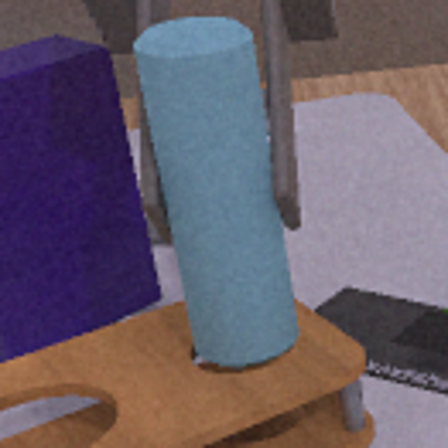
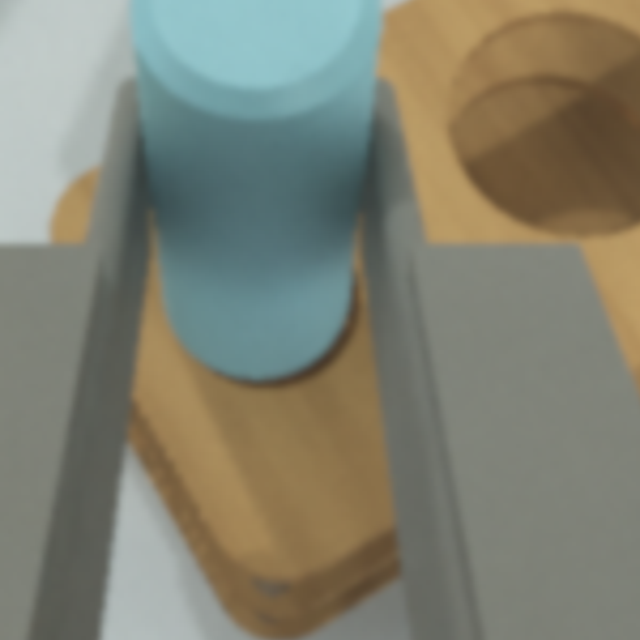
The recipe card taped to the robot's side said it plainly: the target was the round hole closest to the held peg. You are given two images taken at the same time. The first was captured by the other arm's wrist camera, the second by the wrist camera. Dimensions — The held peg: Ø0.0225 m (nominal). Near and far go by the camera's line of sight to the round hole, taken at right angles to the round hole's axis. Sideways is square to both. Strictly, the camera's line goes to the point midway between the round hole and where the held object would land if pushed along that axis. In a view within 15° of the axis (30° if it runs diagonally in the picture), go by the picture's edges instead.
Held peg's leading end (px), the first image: (248, 345)
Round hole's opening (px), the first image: (243, 346)
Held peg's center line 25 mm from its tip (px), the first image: (231, 247)
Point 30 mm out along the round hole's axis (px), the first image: (221, 226)
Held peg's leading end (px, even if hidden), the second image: (255, 293)
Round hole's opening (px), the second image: (266, 296)
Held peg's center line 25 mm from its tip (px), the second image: (255, 211)
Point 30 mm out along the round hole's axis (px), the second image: (268, 196)
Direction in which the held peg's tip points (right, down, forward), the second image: [0.00, 0.53, 0.85]
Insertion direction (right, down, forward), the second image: [0.00, 0.53, 0.85]
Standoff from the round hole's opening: 0.02 cm
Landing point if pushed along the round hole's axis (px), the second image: (255, 293)
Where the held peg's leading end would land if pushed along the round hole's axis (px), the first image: (249, 346)
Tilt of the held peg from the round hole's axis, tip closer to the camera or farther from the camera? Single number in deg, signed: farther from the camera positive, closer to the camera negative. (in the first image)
0
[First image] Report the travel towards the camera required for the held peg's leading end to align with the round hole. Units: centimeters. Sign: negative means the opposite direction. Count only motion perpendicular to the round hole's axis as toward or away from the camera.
-0.05
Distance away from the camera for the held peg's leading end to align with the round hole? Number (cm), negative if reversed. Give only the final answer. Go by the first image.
+0.05
